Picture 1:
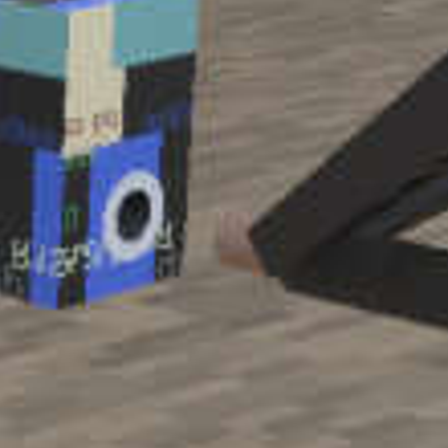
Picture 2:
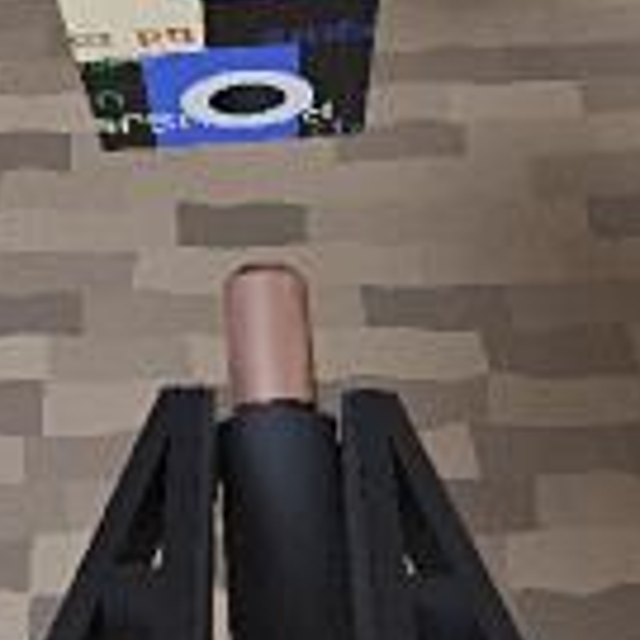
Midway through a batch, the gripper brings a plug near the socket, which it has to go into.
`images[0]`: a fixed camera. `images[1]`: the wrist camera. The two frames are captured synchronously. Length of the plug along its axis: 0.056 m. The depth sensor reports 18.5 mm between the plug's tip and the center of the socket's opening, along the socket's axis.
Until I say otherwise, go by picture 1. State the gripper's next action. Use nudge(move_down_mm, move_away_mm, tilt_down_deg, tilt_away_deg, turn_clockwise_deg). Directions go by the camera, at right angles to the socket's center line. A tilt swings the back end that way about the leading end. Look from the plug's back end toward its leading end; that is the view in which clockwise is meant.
nudge(0.0, 0.0, 0, 0, 0)
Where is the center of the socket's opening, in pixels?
[133, 215]
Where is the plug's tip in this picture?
[226, 238]
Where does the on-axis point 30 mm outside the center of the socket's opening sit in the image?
[288, 252]
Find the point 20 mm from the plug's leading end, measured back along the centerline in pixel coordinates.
[334, 263]
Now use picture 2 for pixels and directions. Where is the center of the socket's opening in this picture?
[247, 99]
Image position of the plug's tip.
[262, 271]
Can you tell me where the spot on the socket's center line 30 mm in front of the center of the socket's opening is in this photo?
[274, 395]
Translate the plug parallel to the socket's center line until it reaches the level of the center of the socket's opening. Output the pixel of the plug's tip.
[247, 99]
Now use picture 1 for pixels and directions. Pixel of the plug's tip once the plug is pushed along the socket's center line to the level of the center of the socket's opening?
[133, 216]
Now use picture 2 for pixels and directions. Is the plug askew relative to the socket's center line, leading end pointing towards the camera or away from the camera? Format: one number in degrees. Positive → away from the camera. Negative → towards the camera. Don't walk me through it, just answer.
0
